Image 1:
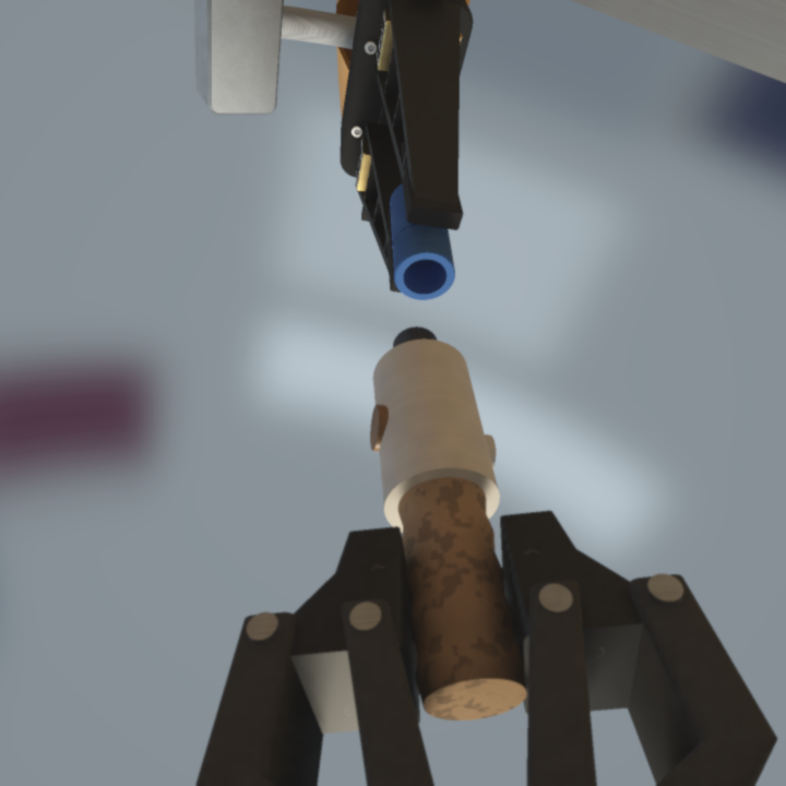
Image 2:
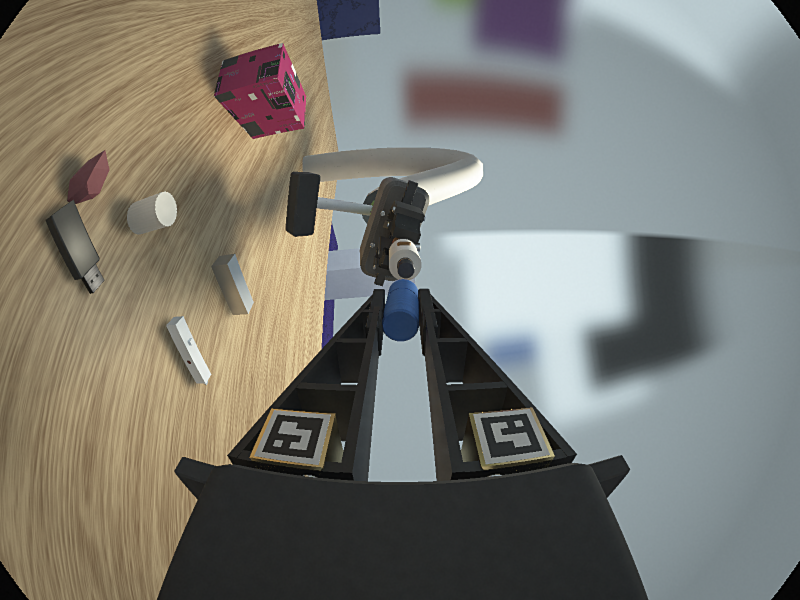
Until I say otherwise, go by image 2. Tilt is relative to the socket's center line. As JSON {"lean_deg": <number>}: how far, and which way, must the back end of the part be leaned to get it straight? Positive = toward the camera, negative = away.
{"lean_deg": 2.0}
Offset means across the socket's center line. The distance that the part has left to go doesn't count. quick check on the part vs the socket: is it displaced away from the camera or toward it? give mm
toward the camera, 4.4 mm
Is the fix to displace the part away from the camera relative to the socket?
Yes
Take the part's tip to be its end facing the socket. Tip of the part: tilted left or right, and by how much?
Right by 4.6°
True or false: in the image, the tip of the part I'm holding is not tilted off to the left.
True
